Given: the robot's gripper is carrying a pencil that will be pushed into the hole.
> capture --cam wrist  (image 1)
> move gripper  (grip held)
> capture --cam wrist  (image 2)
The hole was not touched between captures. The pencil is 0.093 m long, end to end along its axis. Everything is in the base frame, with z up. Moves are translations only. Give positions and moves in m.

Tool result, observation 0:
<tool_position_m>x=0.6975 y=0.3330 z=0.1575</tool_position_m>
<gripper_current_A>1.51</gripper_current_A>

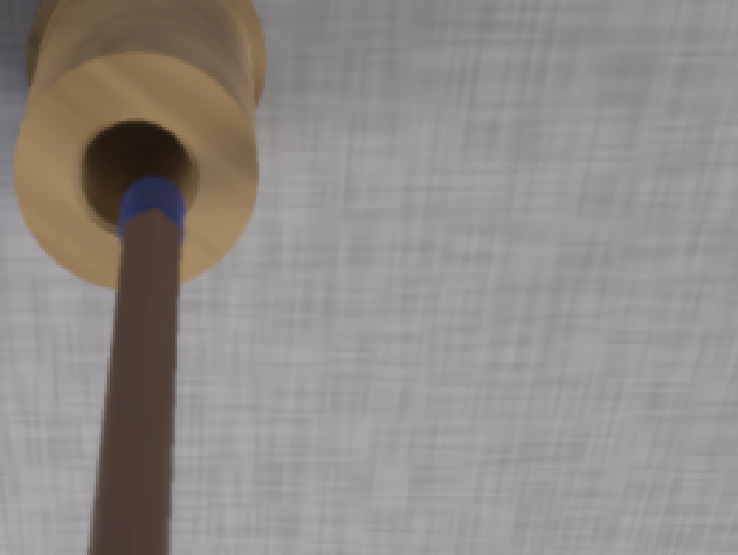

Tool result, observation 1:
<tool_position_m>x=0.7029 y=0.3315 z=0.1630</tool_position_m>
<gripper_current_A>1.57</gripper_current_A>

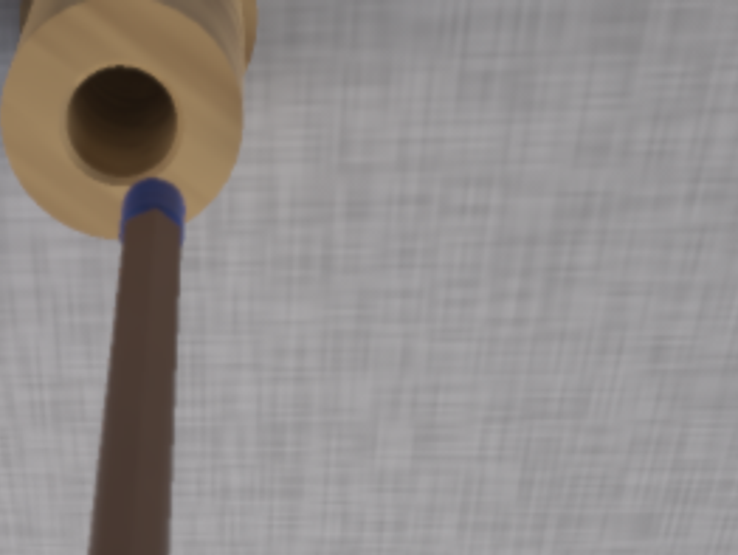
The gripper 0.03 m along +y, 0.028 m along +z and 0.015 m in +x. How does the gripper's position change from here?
x=0.0150 y=0.0300 z=0.0280

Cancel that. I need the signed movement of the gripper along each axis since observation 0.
x=0.0054 y=-0.0015 z=0.0055

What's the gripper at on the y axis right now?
0.3315 m
